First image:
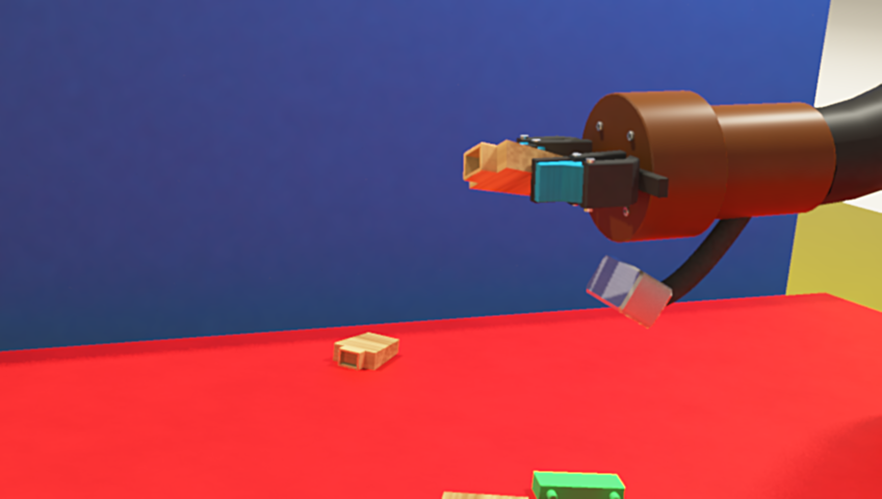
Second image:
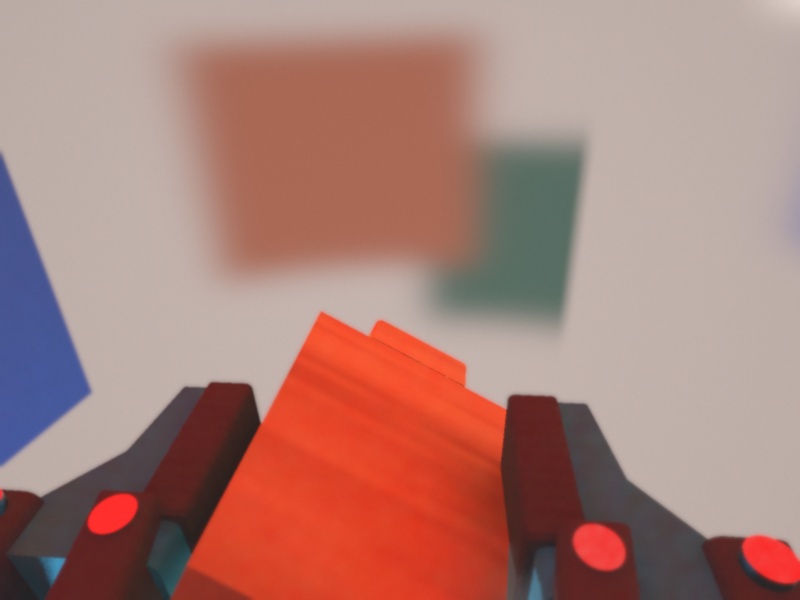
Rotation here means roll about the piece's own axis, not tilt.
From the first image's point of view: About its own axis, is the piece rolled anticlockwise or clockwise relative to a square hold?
anticlockwise
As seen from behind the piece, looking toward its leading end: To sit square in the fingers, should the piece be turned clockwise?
no
